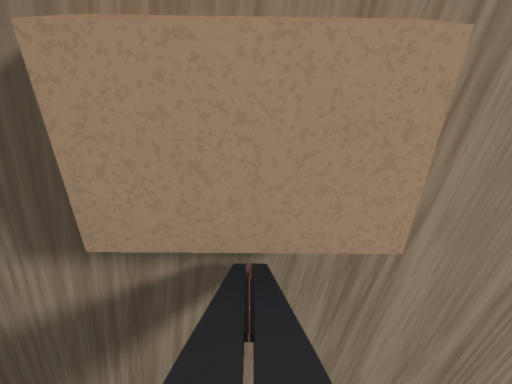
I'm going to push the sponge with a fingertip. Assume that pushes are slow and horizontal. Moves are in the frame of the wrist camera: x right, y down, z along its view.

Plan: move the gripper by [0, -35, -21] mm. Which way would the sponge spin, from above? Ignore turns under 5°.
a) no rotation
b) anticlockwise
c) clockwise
a

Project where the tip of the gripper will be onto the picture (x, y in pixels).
[249, 173]

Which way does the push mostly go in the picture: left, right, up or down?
up
